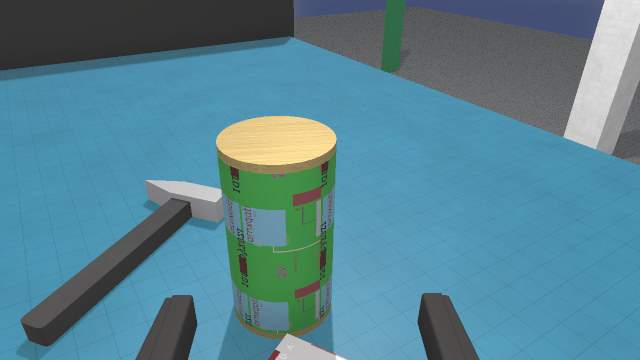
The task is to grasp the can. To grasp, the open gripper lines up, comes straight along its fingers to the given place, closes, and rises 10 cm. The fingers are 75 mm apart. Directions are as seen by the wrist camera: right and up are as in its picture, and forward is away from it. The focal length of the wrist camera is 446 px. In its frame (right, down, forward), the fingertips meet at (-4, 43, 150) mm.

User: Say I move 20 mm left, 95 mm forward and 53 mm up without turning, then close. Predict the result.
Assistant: It's held firmly, and lifts cleanly.

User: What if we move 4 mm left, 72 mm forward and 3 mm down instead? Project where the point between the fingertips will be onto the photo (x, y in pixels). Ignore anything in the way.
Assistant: (304, 273)

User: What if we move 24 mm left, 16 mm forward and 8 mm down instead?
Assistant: (244, 317)

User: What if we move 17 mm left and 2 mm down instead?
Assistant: (256, 314)

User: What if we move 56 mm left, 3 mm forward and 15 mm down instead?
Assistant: (144, 351)

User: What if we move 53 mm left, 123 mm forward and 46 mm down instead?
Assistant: (227, 326)

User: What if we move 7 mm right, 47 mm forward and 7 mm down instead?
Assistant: (326, 294)

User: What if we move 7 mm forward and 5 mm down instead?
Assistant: (308, 316)

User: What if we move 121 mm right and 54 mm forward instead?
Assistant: (576, 274)
